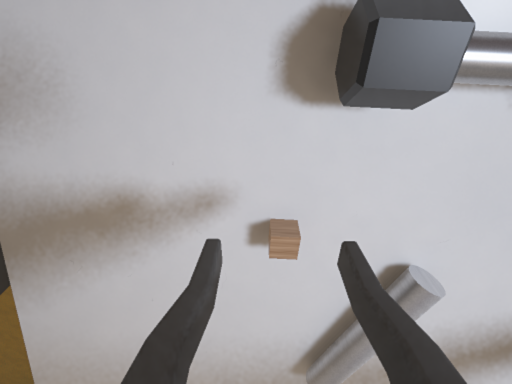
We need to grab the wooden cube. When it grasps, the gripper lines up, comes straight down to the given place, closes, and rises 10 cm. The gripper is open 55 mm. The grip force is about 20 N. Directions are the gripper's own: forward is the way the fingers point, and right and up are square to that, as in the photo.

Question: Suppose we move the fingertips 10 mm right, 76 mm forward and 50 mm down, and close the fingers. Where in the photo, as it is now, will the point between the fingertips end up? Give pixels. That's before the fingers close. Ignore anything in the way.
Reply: (284, 233)

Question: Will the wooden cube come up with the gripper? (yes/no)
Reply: yes
